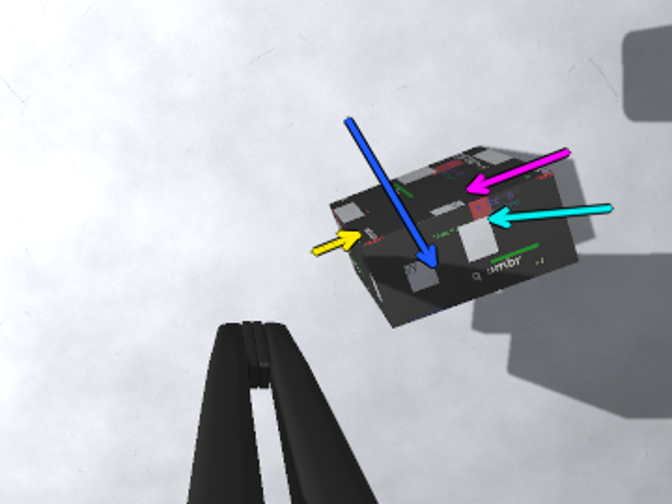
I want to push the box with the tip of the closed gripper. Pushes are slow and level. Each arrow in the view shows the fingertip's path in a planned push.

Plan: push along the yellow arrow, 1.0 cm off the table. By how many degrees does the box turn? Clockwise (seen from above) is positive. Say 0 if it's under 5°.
0
